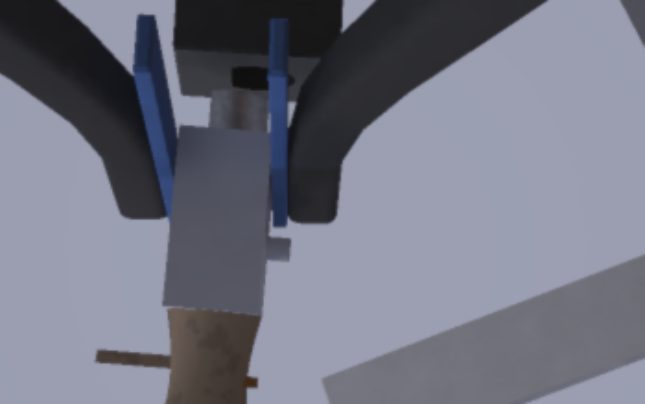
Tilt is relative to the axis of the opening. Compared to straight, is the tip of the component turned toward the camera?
Yes
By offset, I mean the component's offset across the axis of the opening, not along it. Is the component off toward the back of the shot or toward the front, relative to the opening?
Toward the front
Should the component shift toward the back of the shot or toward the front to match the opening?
Toward the back
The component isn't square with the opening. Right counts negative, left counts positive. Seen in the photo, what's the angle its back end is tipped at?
1.9°
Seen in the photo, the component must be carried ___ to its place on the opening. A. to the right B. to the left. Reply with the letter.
A
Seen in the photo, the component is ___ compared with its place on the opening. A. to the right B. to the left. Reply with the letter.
B
